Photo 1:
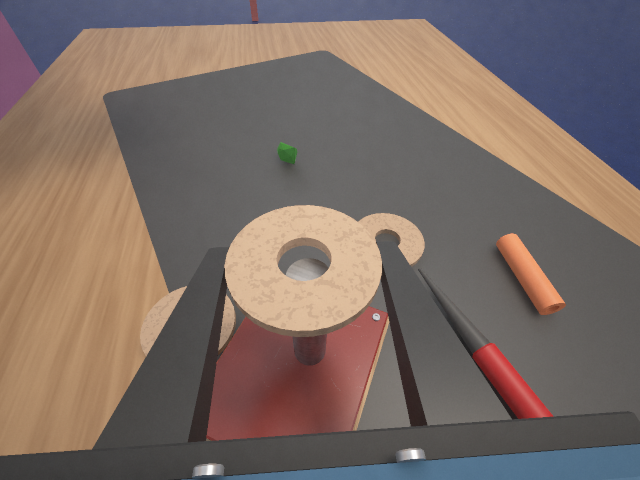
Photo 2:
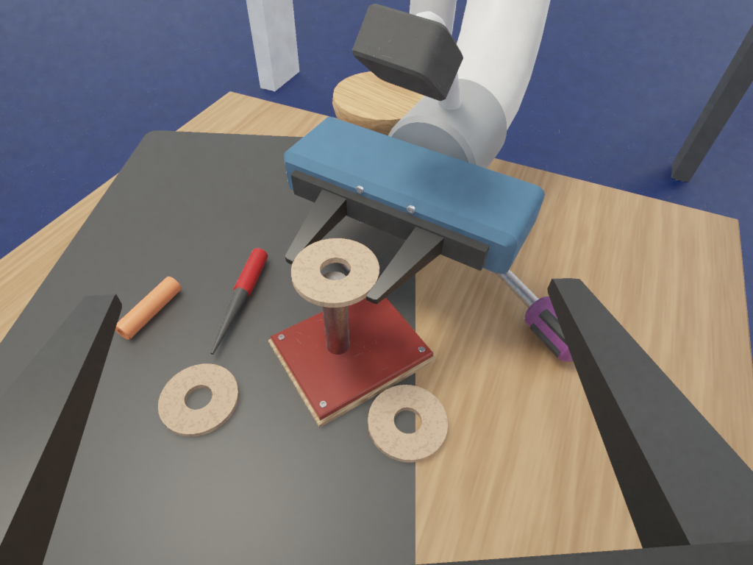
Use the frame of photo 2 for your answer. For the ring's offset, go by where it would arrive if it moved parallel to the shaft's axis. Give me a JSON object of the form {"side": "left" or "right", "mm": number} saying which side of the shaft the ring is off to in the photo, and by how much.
{"side": "right", "mm": 1}
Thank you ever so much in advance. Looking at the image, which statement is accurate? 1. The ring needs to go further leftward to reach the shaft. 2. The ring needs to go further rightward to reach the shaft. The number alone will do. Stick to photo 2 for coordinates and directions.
1
